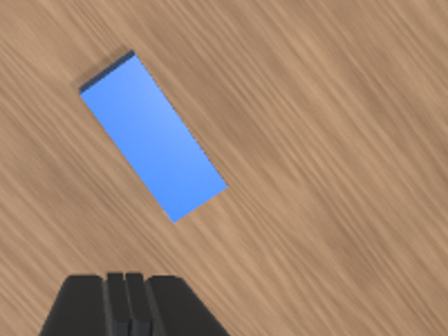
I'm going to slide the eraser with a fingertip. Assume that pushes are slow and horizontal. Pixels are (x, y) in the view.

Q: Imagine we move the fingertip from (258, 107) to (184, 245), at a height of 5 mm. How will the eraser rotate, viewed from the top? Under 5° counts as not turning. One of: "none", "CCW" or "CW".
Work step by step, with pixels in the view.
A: In the view, it goes mostly down.
The center of mass is at (153, 137).
The push's line passes right of the center of mass.
Pushing down, right of the center of mass, turns it clockwise.
Answer: CW
